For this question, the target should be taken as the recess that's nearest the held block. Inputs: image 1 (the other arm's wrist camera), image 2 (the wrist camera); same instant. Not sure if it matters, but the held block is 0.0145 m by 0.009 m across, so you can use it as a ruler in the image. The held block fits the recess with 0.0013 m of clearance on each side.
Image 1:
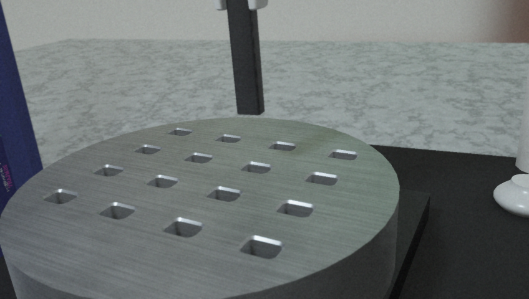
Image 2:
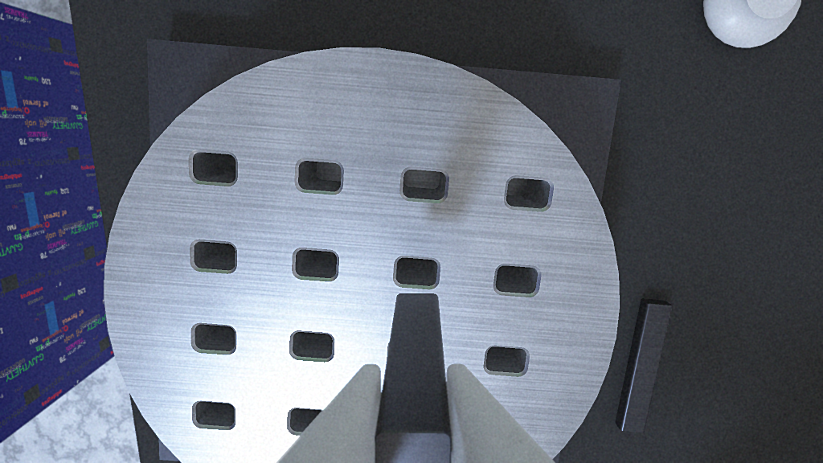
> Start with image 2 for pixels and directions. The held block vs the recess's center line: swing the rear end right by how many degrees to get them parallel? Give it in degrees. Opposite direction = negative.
1
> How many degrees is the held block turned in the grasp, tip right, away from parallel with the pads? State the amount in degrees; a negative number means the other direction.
1
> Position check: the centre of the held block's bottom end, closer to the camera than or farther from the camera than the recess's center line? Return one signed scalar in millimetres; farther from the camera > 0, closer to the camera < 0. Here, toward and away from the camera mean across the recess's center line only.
1.2
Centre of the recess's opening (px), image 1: (255, 167)
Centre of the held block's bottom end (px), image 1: (251, 112)
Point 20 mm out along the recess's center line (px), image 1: (253, 136)
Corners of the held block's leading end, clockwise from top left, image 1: (236, 114), (243, 109), (265, 111), (259, 115)
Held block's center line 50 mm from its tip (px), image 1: (243, 23)
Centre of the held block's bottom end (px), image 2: (417, 305)
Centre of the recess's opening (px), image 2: (416, 272)
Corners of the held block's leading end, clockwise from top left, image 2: (396, 292), (438, 293), (438, 317), (396, 317)
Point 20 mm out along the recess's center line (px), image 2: (417, 288)
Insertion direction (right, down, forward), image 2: [0.00, -0.21, 0.98]
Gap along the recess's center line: 35.0 mm
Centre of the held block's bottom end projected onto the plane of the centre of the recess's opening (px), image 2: (416, 275)
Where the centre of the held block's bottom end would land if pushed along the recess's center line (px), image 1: (254, 168)
